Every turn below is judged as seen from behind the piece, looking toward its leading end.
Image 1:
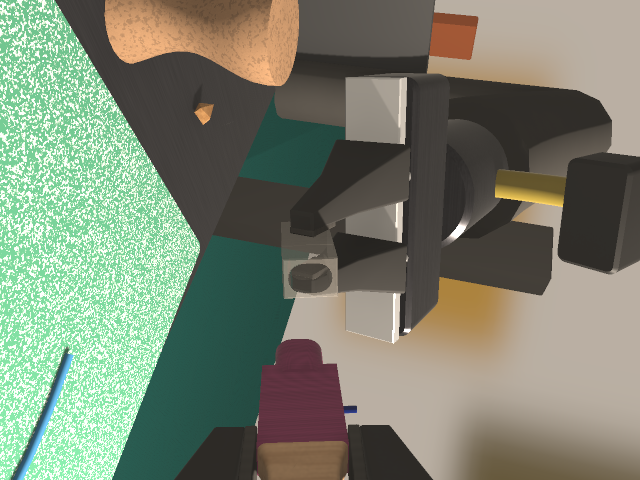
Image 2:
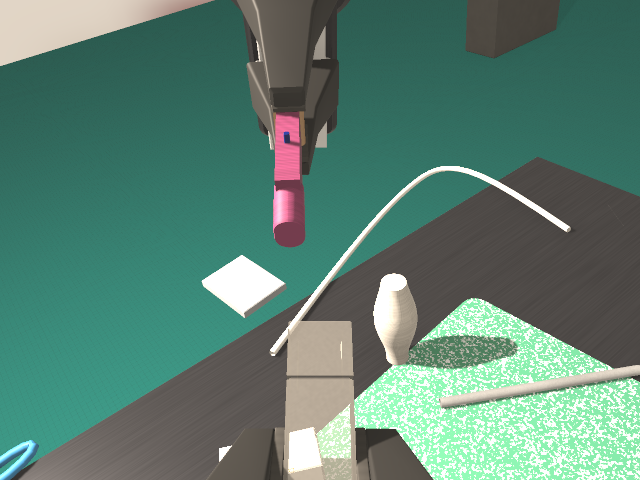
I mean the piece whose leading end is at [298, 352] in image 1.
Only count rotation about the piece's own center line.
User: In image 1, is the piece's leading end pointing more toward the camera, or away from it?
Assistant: away
